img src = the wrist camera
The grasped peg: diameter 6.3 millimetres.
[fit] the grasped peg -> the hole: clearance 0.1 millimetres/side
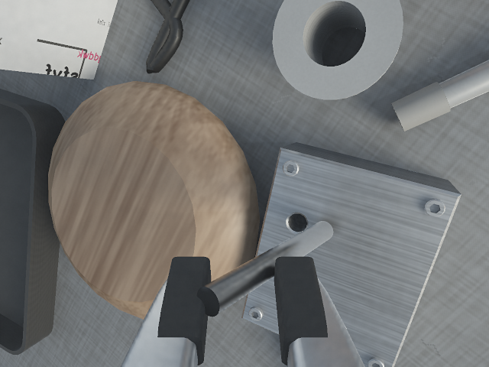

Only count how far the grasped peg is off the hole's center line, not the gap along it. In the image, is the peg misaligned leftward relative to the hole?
No

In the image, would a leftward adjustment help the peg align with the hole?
Yes

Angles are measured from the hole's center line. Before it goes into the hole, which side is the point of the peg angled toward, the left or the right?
It's angled toward the right.

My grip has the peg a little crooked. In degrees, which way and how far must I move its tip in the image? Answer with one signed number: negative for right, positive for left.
16°
